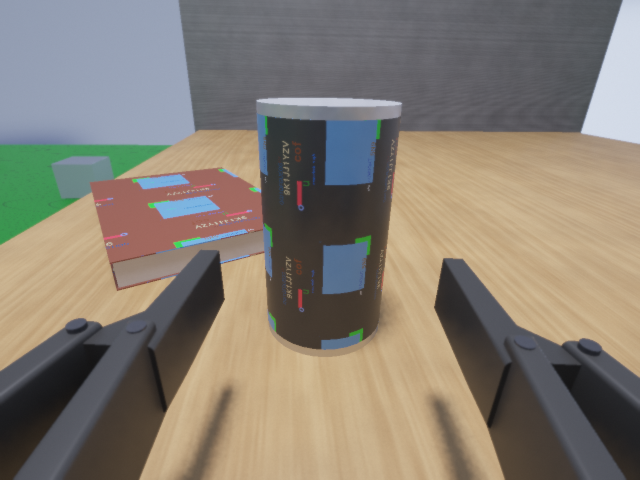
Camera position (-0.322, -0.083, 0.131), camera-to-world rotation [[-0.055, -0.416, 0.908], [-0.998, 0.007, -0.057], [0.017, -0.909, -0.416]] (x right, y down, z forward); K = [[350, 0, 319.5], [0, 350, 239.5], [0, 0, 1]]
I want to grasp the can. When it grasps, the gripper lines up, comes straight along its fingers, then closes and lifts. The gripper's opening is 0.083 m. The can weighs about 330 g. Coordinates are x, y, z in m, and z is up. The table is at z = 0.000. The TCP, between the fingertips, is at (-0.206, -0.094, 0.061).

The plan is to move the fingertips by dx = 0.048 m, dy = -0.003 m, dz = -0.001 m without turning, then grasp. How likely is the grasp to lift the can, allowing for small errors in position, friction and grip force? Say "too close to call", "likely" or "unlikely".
likely

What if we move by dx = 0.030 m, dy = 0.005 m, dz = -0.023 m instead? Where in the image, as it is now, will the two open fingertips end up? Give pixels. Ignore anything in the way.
(229, 285) and (398, 291)

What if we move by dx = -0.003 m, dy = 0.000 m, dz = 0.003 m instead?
(220, 273) and (442, 281)

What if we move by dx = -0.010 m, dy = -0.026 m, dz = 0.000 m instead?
(289, 289) and (519, 297)

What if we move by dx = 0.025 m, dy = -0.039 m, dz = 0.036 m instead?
(320, 169) and (523, 174)

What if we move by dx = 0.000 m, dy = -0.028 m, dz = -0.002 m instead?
(295, 280) and (508, 288)

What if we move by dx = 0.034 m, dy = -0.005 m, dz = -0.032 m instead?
(251, 296) and (413, 303)

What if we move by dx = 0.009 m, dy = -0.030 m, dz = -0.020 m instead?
(299, 304) and (491, 311)
